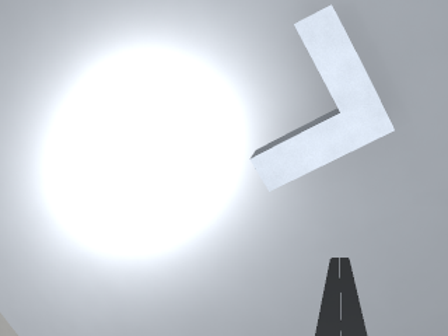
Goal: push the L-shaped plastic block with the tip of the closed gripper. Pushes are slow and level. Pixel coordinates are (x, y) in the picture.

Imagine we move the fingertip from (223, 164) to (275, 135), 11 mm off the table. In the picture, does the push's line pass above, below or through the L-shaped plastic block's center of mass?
Through it

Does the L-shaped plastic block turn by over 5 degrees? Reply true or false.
false
